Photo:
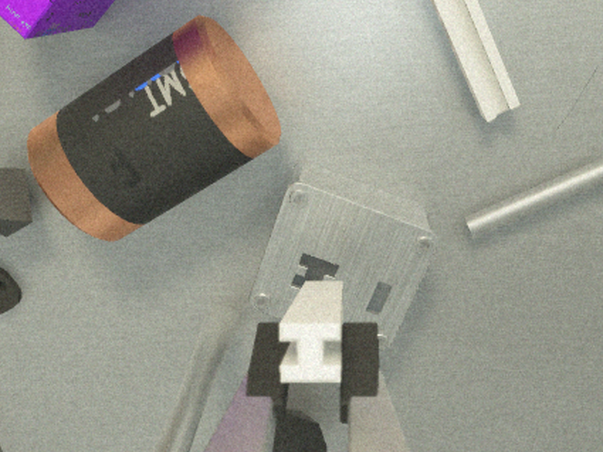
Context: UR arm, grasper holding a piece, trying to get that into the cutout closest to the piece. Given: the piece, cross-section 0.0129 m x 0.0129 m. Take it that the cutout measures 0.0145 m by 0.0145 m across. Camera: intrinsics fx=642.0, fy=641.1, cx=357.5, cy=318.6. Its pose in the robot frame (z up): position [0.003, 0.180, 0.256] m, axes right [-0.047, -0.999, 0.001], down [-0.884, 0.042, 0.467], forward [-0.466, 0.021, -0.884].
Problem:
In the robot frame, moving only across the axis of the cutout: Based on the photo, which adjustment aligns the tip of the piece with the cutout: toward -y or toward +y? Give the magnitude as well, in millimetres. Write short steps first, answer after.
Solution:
Move to the right ≈ -4.5 mm, along [-0.18, -0.98, 0.00]
Move further from the camera ≈ 1.6 mm, along [-0.98, 0.18, 0.00]
y: -4.5 × -0.98 + 1.6 × 0.18 = 4.7 mm
Answer: +y, 4.7 mm

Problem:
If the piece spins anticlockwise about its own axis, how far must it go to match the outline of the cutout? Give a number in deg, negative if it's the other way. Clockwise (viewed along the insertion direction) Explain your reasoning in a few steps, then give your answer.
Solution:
Across its tip, its midline runs from (308, 299) to (340, 299)
Matched to the cutout, that would run from (309, 293) to (339, 305)
So it's rolled about 21° anticlockwise
Answer: -21

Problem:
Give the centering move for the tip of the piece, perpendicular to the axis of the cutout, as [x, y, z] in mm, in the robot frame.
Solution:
[-0.7, 4.7, 0.0]

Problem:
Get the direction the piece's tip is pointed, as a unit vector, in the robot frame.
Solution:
[-0.31, 0.03, -0.95]

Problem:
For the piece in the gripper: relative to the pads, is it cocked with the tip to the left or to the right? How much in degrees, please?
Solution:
Left, 1 deg

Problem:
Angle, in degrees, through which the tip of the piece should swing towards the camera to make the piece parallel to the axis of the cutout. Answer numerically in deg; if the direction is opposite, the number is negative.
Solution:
+18

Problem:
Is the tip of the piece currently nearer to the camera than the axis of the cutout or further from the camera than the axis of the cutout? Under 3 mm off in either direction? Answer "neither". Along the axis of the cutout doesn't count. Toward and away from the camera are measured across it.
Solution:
neither

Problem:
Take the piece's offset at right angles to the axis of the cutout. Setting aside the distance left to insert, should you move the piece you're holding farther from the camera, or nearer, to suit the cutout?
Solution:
Farther

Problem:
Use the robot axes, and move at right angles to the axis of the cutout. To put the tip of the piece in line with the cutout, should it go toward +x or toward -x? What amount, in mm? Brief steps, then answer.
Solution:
Move to the right ≈ -4.5 mm, along [-0.18, -0.98, 0.00]
Move further from the camera ≈ 1.6 mm, along [-0.98, 0.18, 0.00]
x: -4.5 × -0.18 + 1.6 × -0.98 = -0.8 mm
Answer: -x, 0.8 mm

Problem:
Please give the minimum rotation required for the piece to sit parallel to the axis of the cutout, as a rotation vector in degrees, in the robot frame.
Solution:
[-2, -18, 0]
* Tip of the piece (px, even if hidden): (324, 299)
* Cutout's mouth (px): (314, 276)
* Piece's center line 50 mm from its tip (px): (318, 323)
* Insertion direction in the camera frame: [0.00, -0.47, 0.88]
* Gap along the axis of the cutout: 22.1 mm
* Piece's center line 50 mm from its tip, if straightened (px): (316, 377)
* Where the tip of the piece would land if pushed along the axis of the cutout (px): (327, 273)
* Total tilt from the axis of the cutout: 18 deg
